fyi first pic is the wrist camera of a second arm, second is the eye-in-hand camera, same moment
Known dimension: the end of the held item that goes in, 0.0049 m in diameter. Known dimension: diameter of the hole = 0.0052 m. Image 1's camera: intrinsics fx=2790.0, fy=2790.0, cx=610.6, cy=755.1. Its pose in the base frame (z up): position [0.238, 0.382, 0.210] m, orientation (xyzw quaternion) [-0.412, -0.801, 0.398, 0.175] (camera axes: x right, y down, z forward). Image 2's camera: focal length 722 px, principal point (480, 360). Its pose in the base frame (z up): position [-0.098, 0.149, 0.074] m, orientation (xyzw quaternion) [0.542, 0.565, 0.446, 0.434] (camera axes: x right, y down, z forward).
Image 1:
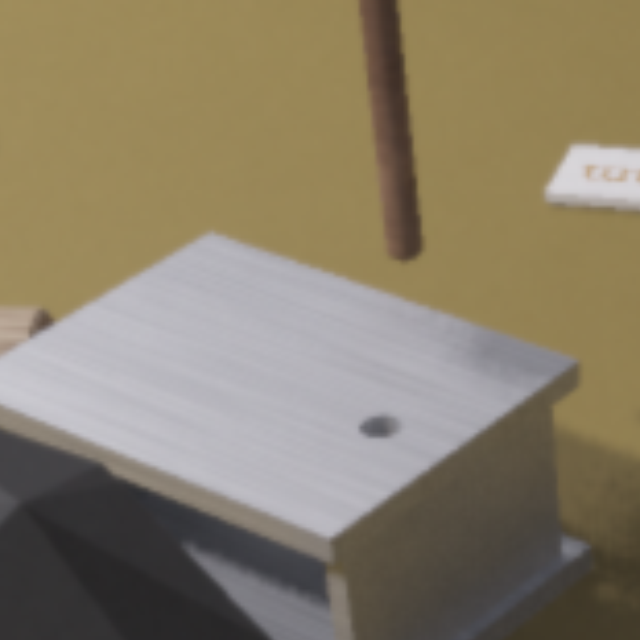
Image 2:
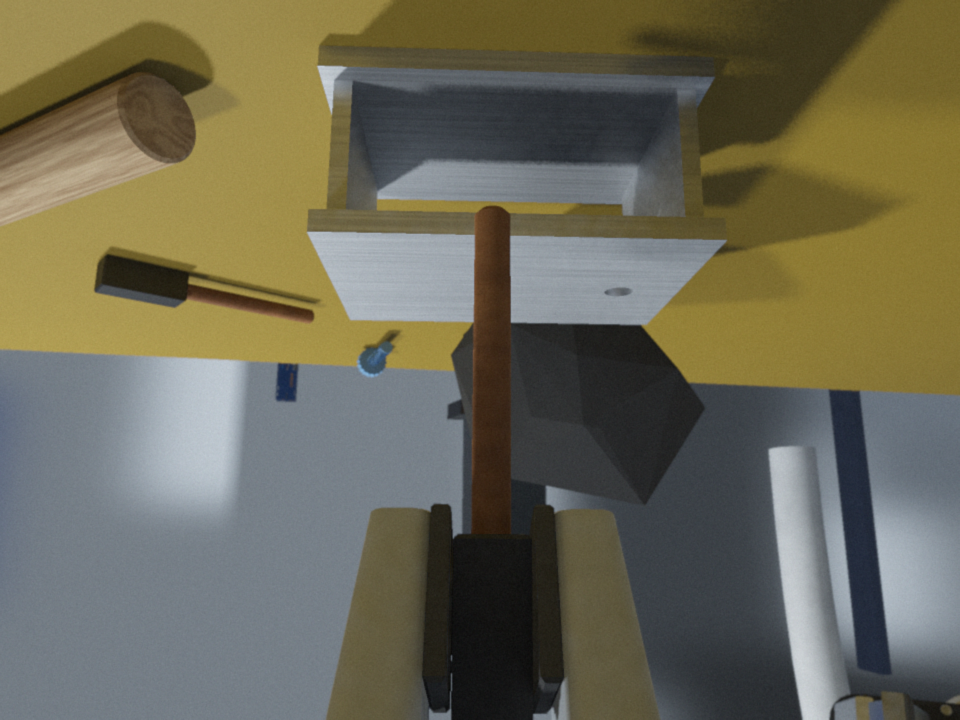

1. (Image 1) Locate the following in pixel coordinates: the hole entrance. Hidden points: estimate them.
(381, 426)

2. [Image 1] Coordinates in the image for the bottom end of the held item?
(405, 255)

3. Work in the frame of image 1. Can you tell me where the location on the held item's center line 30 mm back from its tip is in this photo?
(382, 43)

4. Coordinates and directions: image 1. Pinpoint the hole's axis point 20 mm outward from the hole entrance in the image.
(364, 280)

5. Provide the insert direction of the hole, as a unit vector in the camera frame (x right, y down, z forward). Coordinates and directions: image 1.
[0.05, 0.78, 0.62]

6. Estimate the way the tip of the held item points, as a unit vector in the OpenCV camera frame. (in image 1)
[0.05, 0.78, 0.62]

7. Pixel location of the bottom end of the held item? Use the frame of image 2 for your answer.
(492, 210)

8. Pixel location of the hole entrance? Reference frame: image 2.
(618, 291)

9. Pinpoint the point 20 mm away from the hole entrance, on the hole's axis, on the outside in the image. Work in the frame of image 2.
(622, 398)

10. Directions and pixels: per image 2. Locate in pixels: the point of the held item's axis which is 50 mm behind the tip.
(490, 590)

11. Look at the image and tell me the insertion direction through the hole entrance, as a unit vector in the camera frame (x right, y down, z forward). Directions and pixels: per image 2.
[0.01, -0.97, 0.23]

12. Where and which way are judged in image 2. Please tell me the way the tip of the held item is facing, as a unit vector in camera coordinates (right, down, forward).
[0.01, -0.97, 0.22]

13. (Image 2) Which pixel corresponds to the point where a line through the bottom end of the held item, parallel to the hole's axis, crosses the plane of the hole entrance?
(492, 209)

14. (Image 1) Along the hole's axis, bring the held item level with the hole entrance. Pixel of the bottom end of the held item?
(405, 256)

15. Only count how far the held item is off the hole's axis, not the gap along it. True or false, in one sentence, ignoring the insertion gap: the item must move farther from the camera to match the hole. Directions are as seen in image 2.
True, it must move farther from the camera.

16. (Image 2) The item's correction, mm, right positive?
19 mm

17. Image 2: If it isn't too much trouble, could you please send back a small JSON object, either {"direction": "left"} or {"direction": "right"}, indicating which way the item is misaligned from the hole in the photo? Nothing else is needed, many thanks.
{"direction": "left"}

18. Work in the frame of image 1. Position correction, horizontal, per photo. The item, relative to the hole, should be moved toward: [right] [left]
Left
